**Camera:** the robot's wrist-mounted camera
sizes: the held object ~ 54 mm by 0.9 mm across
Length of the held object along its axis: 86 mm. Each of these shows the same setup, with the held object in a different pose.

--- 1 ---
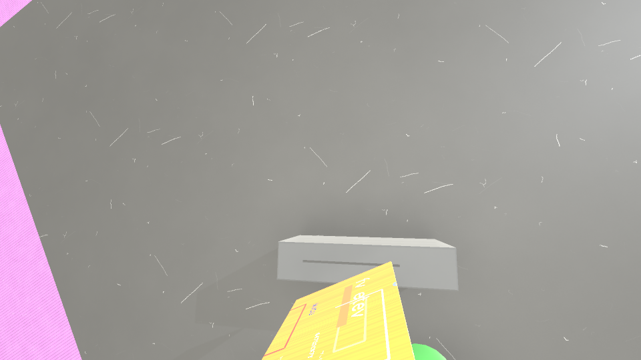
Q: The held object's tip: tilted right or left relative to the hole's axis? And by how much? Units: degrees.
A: 0°
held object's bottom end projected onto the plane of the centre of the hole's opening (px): (344, 276)
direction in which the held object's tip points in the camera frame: [0.18, -0.02, 0.98]
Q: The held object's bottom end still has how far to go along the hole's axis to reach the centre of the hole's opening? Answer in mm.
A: Unclear when looking along the axis: about 1 to 17 mm. A look from the side would settle it.

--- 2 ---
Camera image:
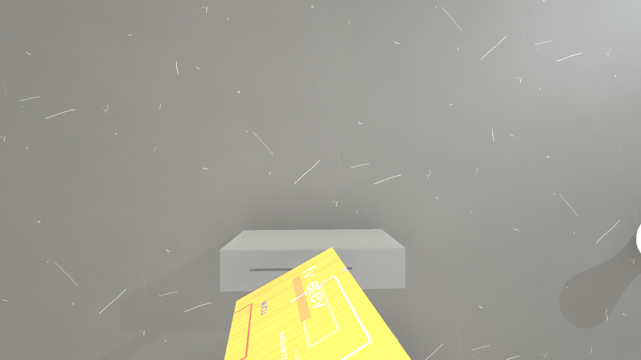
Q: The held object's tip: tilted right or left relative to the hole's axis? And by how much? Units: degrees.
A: 11° left
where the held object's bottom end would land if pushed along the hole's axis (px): (286, 270)
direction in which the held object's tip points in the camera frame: [-0.21, -0.09, 0.97]
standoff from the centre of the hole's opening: 5 mm
